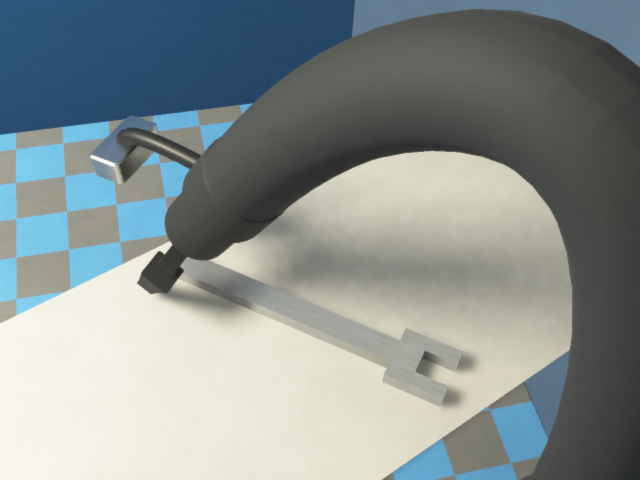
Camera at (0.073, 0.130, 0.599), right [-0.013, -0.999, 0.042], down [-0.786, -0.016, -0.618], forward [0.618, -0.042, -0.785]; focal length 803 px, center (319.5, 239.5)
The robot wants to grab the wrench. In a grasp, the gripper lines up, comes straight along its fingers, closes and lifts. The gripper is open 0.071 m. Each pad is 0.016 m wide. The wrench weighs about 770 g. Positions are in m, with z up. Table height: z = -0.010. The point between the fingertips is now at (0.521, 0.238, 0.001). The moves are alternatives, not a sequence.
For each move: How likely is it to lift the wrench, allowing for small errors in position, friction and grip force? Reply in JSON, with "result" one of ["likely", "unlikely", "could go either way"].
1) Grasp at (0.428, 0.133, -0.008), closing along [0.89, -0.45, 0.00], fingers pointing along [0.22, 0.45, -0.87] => {"result": "unlikely"}
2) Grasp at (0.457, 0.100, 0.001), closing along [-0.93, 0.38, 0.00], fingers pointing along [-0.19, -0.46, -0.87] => {"result": "likely"}
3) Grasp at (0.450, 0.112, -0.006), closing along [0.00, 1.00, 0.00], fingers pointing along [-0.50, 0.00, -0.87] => {"result": "unlikely"}
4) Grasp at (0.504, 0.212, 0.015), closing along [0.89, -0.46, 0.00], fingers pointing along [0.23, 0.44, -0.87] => {"result": "unlikely"}
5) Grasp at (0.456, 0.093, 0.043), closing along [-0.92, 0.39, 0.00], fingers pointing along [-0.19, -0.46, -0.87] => {"result": "unlikely"}
